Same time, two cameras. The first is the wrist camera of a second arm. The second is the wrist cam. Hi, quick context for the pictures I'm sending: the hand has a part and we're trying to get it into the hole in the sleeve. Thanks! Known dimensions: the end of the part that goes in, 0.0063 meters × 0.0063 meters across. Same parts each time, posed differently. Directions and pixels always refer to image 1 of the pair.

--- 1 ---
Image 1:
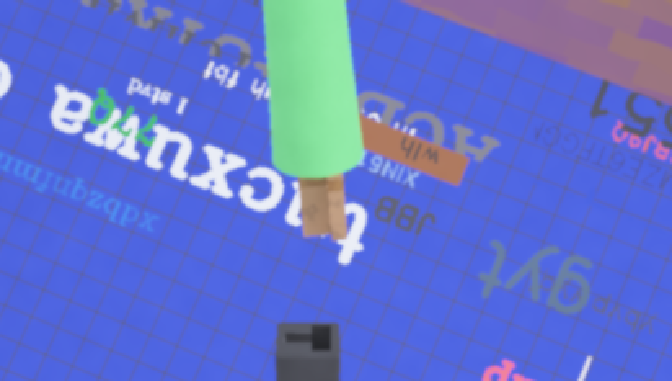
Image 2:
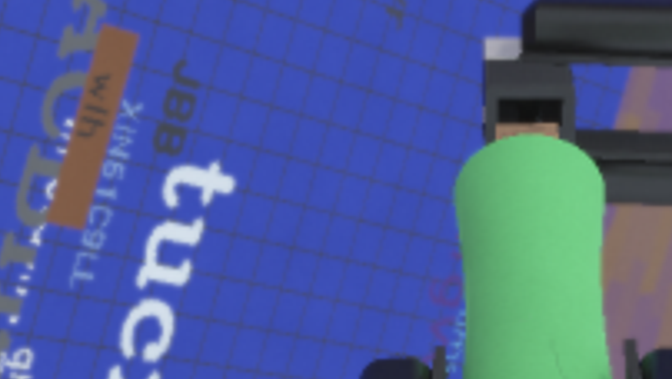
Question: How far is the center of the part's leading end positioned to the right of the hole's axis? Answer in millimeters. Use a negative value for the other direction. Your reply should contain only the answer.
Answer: +2.5
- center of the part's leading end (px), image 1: (325, 232)
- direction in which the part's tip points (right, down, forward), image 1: [0.09, 0.82, 0.56]

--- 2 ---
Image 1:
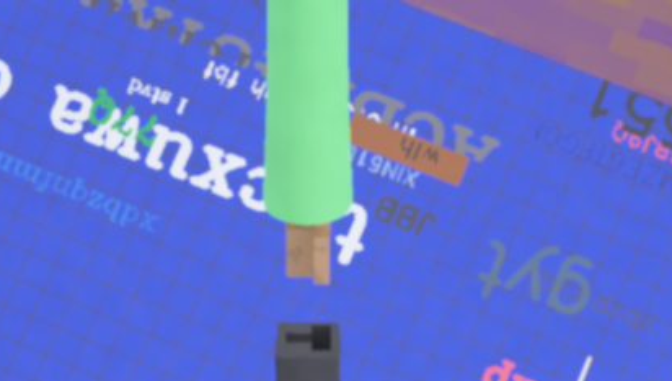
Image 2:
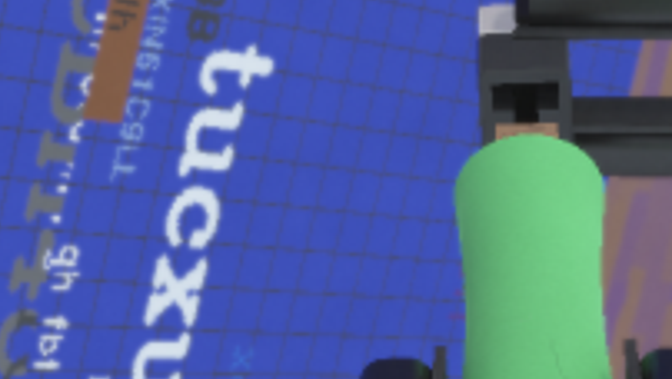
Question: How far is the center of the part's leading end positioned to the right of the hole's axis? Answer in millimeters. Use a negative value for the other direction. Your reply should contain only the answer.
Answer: 0.0
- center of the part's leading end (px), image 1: (308, 274)
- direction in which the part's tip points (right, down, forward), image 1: [0.00, 0.82, 0.58]
